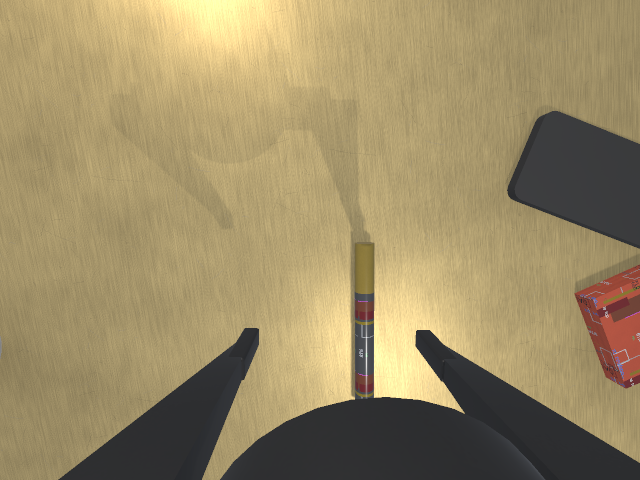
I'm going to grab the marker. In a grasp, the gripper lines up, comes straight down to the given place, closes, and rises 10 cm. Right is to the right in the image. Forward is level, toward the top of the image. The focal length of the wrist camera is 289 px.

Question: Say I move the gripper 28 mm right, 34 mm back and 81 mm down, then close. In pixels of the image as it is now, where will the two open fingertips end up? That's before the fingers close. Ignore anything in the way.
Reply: (312, 333) and (414, 334)

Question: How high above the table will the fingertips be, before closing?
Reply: 6 mm

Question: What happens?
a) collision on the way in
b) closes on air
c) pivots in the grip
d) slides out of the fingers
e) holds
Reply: e
